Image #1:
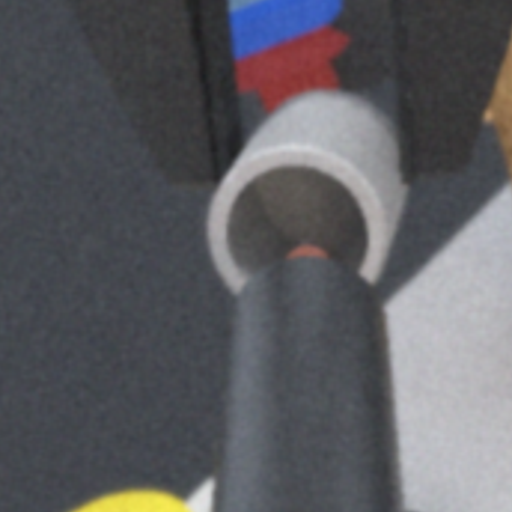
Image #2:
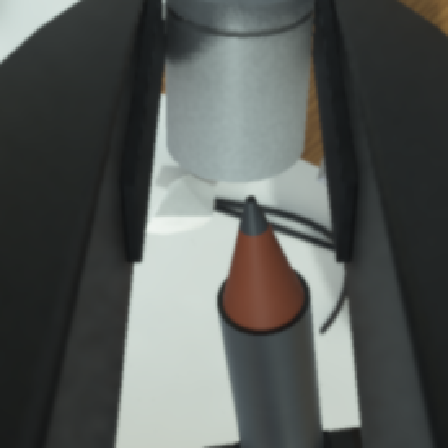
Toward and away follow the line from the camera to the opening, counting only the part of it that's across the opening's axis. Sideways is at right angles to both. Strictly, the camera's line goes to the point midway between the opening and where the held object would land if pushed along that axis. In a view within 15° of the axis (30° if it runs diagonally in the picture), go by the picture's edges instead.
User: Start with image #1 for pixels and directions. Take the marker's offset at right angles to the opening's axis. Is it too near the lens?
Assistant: Yes
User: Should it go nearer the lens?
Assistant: No
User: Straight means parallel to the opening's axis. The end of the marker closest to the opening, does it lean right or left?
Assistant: It leans left.
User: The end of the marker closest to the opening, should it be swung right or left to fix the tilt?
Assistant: It should be swung right.
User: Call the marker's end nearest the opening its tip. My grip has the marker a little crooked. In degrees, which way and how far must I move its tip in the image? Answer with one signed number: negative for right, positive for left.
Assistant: -9.0°
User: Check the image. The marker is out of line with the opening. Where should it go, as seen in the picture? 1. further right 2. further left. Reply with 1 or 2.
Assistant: 2
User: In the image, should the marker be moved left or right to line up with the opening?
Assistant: Left
